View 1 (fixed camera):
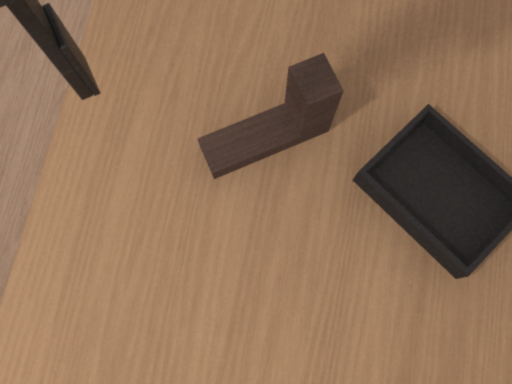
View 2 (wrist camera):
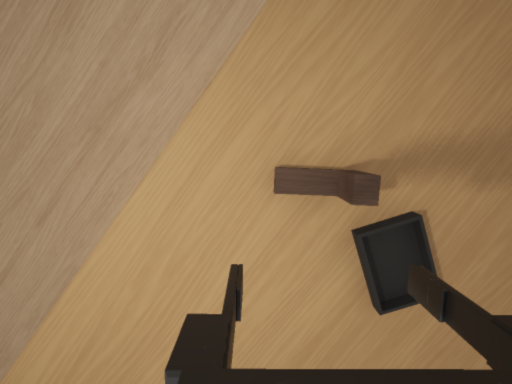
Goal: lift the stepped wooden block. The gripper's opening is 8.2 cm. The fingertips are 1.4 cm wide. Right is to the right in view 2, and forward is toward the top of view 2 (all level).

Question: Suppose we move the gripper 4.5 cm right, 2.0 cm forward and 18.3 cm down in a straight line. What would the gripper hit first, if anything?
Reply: The stepped wooden block
